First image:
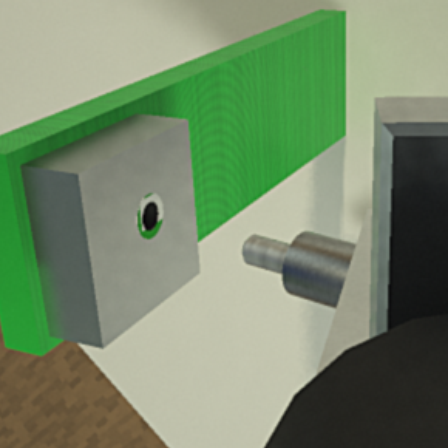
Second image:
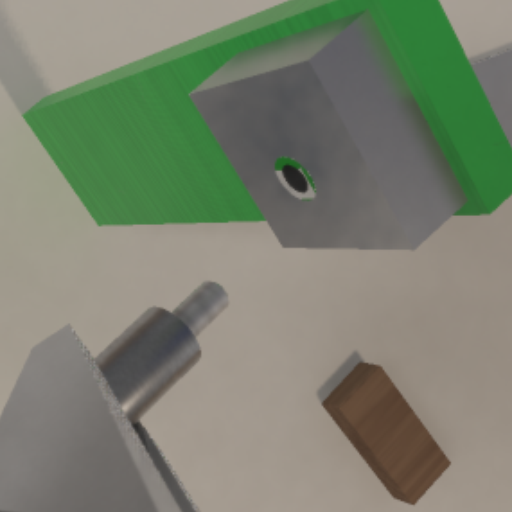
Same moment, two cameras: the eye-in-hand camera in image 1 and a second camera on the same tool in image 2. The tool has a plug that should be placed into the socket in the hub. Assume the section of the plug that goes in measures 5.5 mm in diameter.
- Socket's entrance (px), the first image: (150, 216)
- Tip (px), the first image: (248, 248)
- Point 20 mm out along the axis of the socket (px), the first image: (240, 231)
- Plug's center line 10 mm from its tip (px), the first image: (295, 261)
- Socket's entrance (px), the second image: (295, 178)
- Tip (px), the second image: (218, 291)
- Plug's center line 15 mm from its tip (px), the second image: (155, 351)
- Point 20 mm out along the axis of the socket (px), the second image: (211, 252)
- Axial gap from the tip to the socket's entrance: 27.3 mm
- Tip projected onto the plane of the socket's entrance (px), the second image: (338, 184)
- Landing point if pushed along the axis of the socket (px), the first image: (118, 226)

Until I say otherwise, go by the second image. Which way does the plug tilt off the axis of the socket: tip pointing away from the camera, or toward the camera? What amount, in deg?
Away, 8.6°

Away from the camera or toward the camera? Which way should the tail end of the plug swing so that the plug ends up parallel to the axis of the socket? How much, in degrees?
Away, 8.6°

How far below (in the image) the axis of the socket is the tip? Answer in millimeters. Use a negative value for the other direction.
+5.5

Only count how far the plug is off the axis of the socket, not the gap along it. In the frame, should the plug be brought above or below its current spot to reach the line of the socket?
Above

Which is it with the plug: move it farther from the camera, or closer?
Move it farther from the camera, 9.0 mm.

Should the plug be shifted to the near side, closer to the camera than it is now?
No

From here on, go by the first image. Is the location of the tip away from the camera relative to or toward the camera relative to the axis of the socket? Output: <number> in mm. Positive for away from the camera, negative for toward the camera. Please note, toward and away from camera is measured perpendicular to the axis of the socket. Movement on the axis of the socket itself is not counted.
-10.2

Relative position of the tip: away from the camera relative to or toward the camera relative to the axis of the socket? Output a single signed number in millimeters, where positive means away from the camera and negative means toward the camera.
-10.2
